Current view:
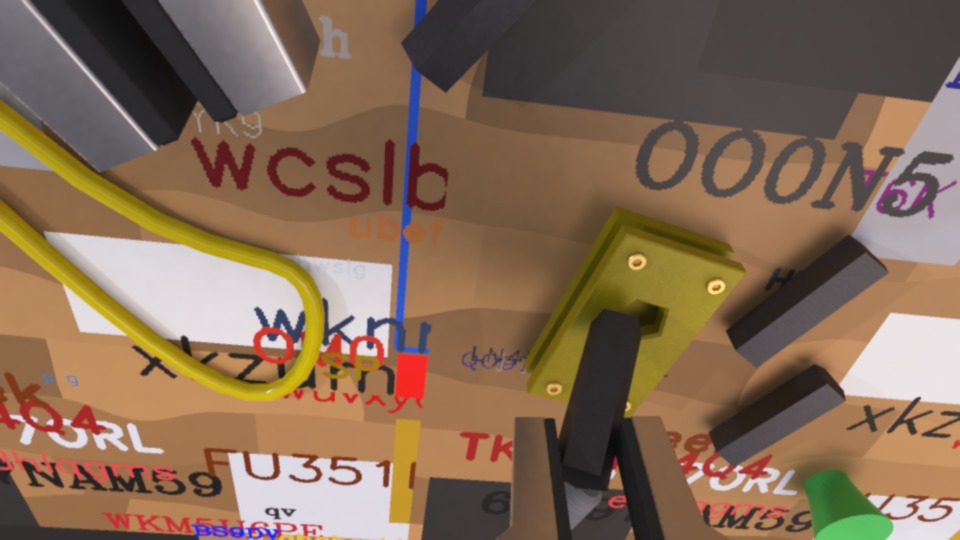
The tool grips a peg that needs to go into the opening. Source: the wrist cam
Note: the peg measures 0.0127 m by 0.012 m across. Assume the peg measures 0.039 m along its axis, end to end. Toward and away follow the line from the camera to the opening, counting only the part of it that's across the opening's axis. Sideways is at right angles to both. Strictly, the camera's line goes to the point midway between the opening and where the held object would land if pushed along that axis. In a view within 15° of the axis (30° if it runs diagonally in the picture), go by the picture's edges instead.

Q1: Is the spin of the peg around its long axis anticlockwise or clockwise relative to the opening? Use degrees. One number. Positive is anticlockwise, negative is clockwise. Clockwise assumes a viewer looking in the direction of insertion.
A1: 20

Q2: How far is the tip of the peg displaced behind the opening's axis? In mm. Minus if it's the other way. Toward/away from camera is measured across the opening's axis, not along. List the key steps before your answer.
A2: Tip at (617, 324), opening at (640, 322)
Gap along the axis ≈ 3.9 mm
Pushed straight in, it lands at (614, 314)
Its miss has a component of 15.1 px toward the viewer
Scale that way ≈ 2.9 px/mm
Offset = 15.1 / 2.9 = 5.2 mm
Final answer: -5.2

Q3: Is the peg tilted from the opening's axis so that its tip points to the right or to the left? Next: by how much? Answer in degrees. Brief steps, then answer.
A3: Tip at (617, 324)
30 mm back along its center line: (589, 436)
If it were straight, that would be at (646, 423)
The difference has a component of 60.4 px to the left
At about 4.78 px/mm, that's 60.4 / 4.78 = 12.6 mm
Its tail end leans asin(12.6 / 30) = 25° that way, so its tip points to the right
Final answer: right, 25°

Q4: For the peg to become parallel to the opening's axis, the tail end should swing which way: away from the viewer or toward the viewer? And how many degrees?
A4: toward, 9°
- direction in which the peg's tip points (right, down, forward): [0.33, -0.76, 0.55]
